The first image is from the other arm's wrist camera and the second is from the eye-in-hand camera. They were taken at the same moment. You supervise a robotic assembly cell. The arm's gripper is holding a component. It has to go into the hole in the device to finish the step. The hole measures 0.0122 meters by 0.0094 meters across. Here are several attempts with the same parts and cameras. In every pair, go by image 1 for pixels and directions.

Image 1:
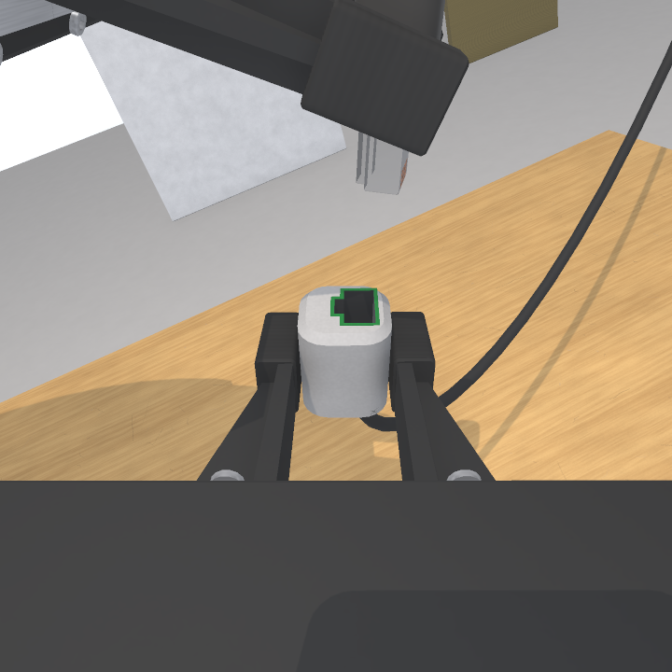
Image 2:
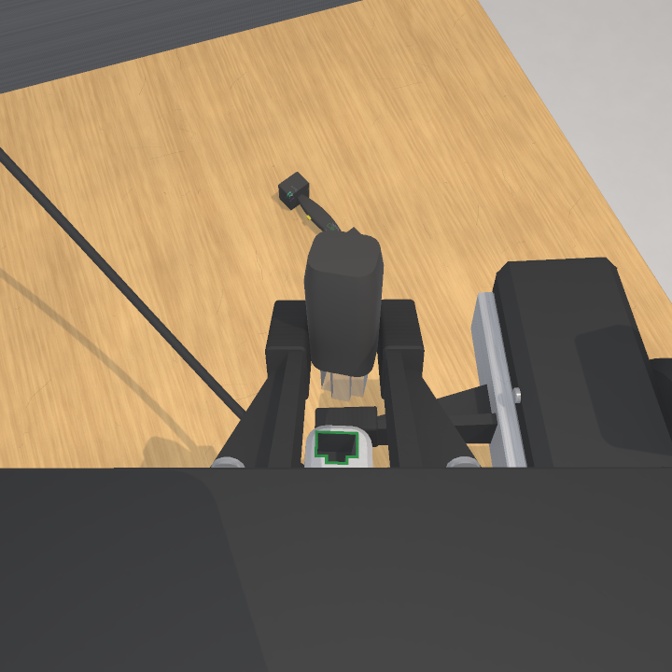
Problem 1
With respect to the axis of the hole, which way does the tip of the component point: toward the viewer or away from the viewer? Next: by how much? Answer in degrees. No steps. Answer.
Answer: 5° toward

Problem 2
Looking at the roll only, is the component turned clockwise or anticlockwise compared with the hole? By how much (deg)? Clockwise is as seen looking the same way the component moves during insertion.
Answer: 13° clockwise

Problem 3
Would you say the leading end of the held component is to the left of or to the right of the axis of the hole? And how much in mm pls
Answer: 4.8 mm right

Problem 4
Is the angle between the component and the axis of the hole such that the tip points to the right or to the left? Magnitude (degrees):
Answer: 2° left
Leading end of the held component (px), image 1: (385, 182)
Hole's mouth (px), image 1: (359, 306)
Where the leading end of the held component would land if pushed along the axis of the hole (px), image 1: (379, 306)
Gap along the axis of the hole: 30.9 mm

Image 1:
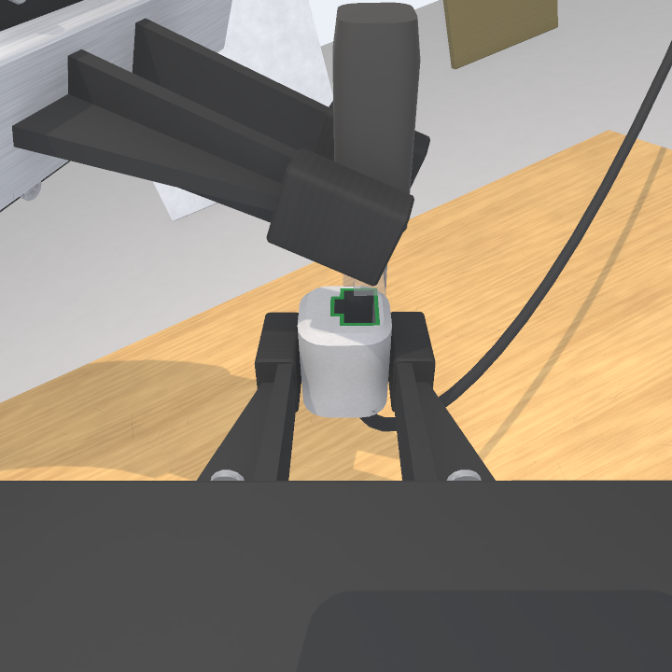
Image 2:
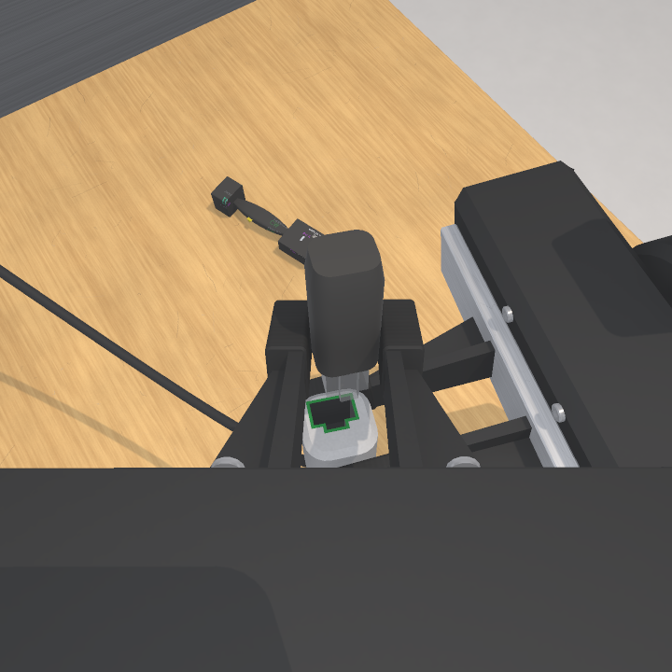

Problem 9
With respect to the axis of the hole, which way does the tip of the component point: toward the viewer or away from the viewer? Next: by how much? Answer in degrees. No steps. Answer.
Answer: 0°

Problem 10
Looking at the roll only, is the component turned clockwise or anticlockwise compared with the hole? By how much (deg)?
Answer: 1° anticlockwise

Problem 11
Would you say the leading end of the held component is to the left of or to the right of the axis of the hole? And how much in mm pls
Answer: 1.9 mm right

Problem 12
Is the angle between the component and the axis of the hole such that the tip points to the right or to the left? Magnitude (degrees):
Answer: 0°
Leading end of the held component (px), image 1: (368, 280)
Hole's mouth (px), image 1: (359, 306)
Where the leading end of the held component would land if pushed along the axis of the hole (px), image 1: (367, 317)
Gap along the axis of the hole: 10.4 mm

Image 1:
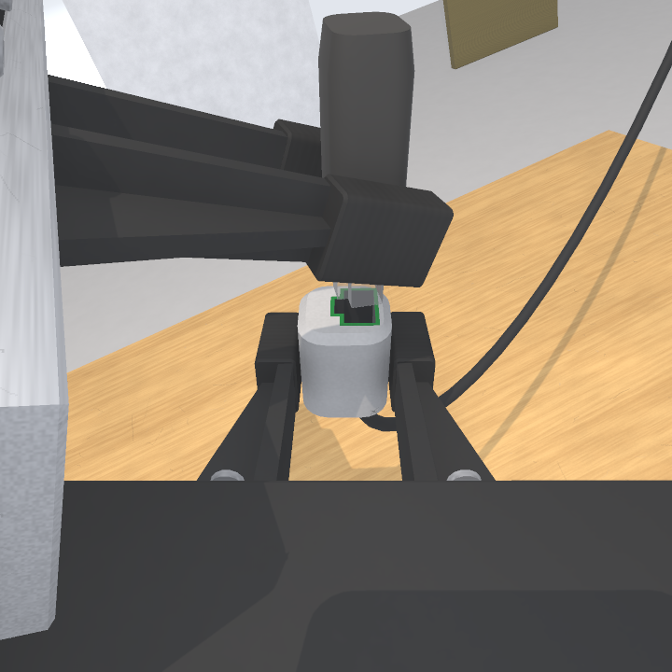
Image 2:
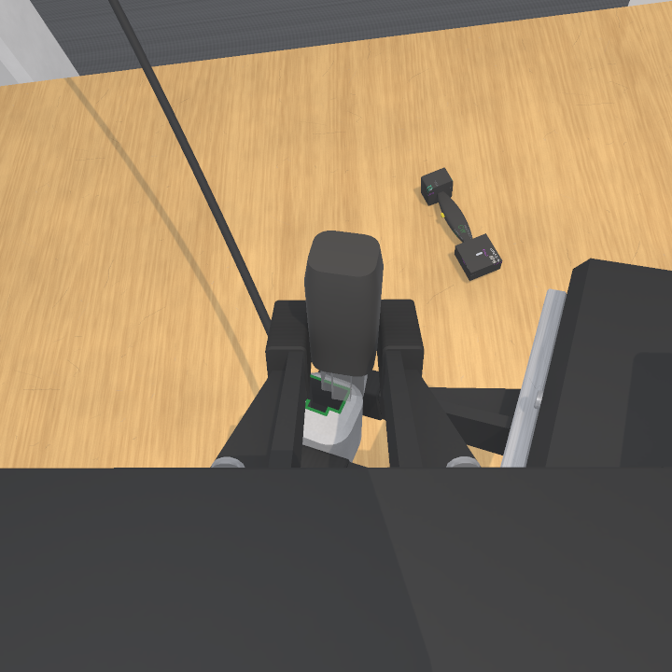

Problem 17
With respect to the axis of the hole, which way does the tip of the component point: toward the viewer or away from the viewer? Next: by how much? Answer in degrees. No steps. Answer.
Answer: 0°

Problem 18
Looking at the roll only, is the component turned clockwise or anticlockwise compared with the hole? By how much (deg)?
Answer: 12° anticlockwise

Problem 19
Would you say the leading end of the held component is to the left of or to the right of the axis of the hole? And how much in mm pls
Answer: 0.3 mm right

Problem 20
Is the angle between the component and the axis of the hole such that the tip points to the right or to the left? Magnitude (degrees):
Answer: 0°
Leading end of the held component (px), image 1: (360, 290)
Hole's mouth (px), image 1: (359, 306)
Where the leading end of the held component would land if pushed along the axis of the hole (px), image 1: (360, 324)
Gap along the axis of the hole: 9.5 mm

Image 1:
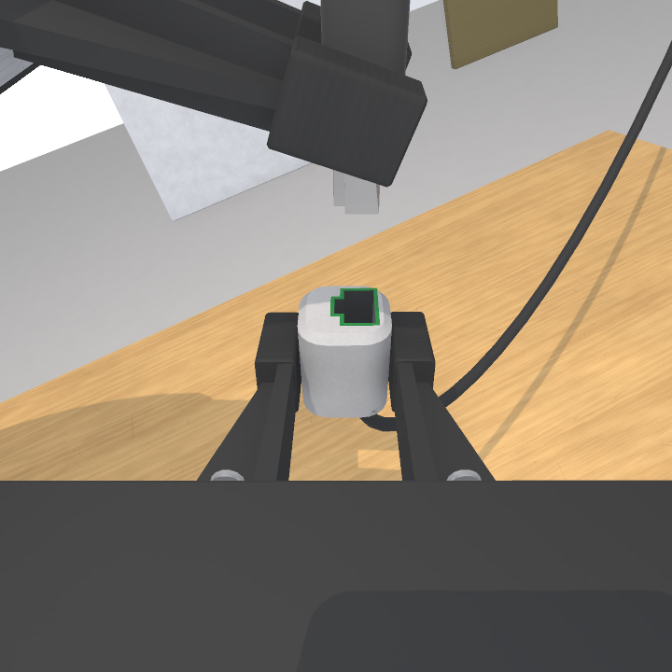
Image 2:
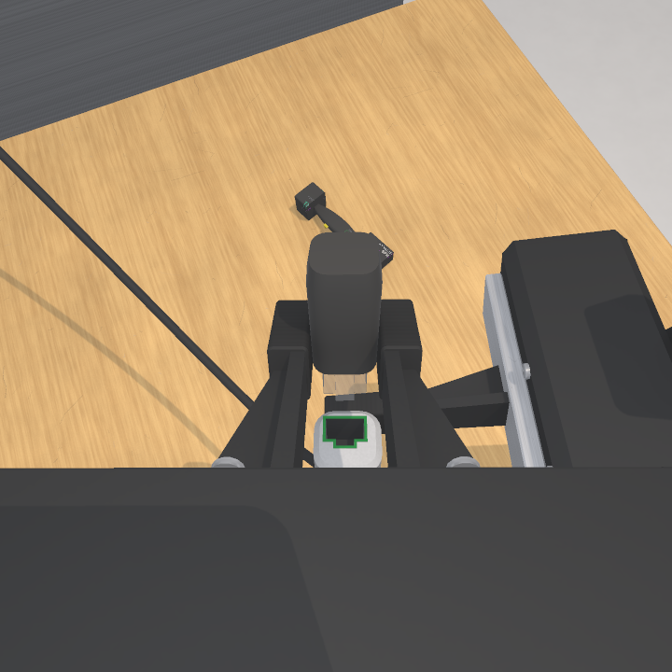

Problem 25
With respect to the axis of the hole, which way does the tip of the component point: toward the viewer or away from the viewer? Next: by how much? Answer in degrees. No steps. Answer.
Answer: 0°

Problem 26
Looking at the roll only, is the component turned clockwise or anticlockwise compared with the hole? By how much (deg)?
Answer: 0°

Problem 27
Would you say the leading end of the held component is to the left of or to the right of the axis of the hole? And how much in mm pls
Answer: 0.0 mm

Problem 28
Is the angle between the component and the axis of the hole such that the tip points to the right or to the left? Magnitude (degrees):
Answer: 0°
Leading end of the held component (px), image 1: (361, 200)
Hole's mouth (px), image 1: (359, 306)
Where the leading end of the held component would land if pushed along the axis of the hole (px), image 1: (359, 306)
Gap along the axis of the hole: 27.1 mm
